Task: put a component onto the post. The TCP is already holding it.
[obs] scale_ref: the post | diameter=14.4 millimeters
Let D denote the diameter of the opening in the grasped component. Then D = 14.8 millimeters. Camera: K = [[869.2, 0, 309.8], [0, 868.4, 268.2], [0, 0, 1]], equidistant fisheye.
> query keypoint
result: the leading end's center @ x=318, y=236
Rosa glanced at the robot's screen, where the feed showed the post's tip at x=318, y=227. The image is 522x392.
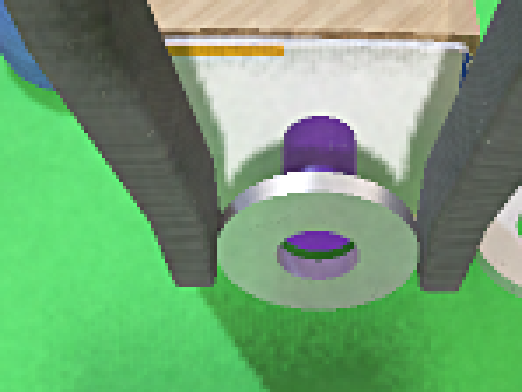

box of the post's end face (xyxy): [278, 201, 357, 250]
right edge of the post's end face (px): x=357, y=227
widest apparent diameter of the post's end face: 79 px
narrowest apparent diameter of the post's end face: 48 px
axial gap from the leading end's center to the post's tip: 2 mm
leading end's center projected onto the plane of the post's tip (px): x=318, y=226

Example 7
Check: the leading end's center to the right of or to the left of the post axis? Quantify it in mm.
0 mm

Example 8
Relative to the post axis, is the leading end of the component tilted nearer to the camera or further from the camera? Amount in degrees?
0°

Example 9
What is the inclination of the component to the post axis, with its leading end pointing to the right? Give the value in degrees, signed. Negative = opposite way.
0
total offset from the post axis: 0 mm
